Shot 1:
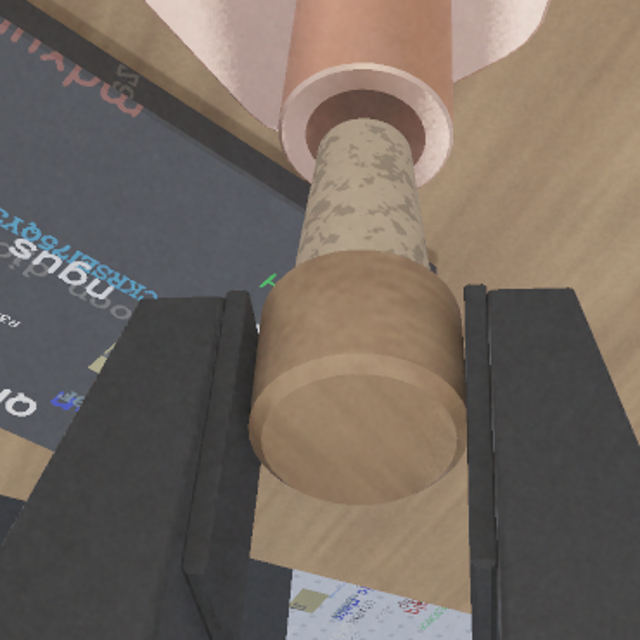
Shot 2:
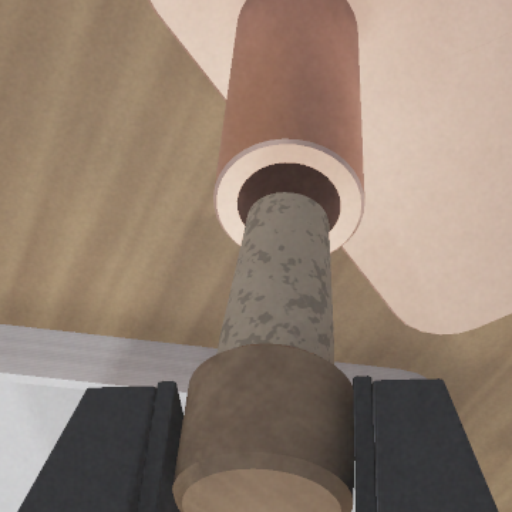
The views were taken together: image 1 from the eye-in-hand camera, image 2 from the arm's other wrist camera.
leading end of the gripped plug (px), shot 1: [364, 159]
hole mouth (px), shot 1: [365, 138]
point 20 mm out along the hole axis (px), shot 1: [355, 286]
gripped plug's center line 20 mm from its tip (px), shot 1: [362, 295]
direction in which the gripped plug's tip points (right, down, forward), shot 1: [-0.03, -0.66, 0.75]
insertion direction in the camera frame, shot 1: [0.01, -0.73, 0.68]
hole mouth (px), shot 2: [289, 206]
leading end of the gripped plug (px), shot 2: [287, 223]
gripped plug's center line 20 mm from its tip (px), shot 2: [275, 365]
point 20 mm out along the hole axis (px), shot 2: [283, 329]
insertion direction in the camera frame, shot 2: [0.01, -0.74, 0.67]
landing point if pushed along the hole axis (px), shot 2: [288, 206]
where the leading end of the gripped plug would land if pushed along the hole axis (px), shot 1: [365, 138]
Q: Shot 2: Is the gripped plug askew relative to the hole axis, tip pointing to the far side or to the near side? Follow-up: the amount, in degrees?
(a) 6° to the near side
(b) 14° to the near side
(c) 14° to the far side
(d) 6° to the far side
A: a
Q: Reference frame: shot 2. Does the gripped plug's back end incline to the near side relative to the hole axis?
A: no
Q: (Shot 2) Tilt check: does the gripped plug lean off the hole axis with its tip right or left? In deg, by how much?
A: 2° right
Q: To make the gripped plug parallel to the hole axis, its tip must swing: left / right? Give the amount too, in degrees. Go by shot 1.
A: 2° right
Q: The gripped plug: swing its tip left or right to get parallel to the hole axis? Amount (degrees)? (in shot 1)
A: 2° right
